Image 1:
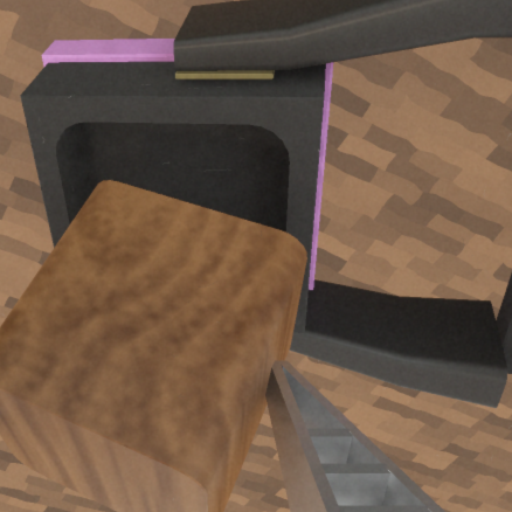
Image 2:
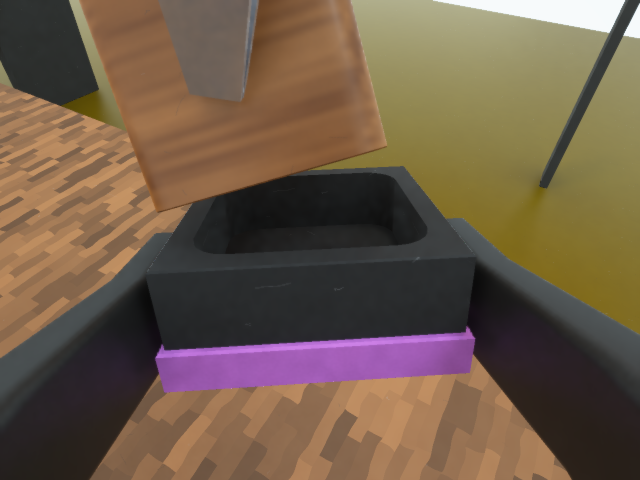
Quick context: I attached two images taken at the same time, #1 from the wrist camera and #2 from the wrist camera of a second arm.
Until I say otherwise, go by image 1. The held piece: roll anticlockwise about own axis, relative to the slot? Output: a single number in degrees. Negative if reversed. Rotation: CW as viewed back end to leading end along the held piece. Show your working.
Across its leading end, its midline runs from (106, 242) to (298, 306)
Matched to the slot, that would run from (108, 248) to (298, 300)
So it's rolled about 6° clockwise
Final answer: -6

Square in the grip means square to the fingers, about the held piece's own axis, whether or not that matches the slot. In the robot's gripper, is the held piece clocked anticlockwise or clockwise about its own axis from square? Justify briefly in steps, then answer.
Across its leading end, its midline runs from (106, 242) to (298, 306)
Square in the fingers, that would run from (106, 235) to (296, 312)
So it's rolled about 6° anticlockwise
Final answer: Anticlockwise

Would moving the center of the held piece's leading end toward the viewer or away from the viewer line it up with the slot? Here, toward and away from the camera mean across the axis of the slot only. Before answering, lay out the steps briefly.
Image 1: leading end at (197, 272), slot at (172, 224)
Image 2: leading end at (285, 174), slot at (310, 204)
Let g be the gap along the axis, d the offset away from image 1's camera, and s the offset to the right in image 1
s ≈ 8.3 mm
In image 1 it looks 8.2 mm out along the axis: 0.6 g + 0.8 d - 0.04 s = 8.2
In image 2 it looks 6.9 mm out along the axis: 0.93 g + 0.1 d - 0.34 s = 6.9
Solving: g = 10.1 mm, d = 3.1 mm
Final answer: Toward

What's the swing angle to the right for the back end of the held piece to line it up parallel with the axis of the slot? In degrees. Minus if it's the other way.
10

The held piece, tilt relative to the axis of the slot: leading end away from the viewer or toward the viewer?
Toward
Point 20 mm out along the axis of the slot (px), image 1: (153, 280)
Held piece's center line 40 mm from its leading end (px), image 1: (113, 432)
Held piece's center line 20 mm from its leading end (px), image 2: (258, 84)
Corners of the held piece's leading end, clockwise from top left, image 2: (145, 216), (224, 190), (378, 146), (389, 146)
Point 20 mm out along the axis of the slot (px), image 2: (305, 123)
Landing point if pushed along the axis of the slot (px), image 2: (288, 216)
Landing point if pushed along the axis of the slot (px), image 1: (204, 244)

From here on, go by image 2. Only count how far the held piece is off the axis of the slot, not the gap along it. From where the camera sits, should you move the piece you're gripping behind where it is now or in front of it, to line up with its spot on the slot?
Behind

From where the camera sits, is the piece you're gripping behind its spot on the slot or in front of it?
In front
